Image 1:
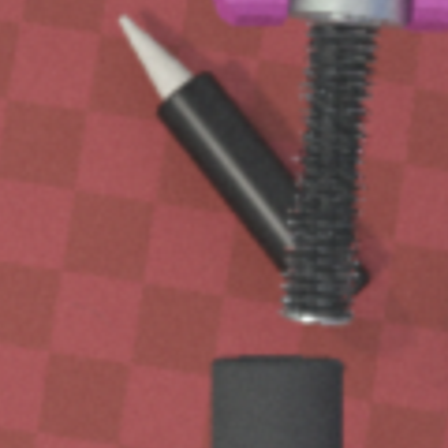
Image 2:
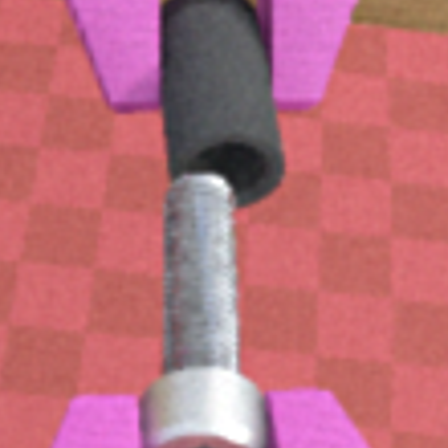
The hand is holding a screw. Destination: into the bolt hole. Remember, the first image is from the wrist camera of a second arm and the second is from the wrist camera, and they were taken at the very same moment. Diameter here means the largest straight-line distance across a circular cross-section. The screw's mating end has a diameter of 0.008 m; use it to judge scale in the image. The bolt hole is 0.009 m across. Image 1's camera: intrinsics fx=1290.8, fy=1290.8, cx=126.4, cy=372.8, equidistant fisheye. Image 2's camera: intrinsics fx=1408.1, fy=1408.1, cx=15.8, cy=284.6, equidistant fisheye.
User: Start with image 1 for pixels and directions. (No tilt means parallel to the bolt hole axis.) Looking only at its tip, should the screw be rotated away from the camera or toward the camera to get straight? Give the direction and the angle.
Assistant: Toward the camera, 5°
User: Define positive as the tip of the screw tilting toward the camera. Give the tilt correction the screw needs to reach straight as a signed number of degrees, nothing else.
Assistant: 5
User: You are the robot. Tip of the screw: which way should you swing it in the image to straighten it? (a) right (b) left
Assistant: a
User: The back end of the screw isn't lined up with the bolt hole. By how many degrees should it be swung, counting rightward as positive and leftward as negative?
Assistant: -6°
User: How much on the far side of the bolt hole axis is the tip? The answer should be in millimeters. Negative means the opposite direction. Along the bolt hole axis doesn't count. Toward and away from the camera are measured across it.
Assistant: 0.0
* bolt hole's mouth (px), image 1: (277, 359)
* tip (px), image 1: (315, 318)
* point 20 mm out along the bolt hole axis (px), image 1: (278, 161)
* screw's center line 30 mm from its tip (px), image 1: (343, 21)
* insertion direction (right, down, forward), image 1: [0.00, 1.00, 0.08]
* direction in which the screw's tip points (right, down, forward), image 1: [-0.08, 0.98, 0.18]
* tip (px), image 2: (198, 198)
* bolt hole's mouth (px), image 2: (227, 174)
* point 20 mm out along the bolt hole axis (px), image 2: (247, 314)
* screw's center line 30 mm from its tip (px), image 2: (201, 407)
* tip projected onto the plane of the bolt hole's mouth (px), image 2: (195, 171)
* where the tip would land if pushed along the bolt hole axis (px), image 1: (315, 359)
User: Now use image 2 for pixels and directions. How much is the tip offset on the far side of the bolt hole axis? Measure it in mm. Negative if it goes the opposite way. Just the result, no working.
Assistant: -1.2
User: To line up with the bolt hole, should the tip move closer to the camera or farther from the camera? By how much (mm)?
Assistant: farther, 1.2 mm
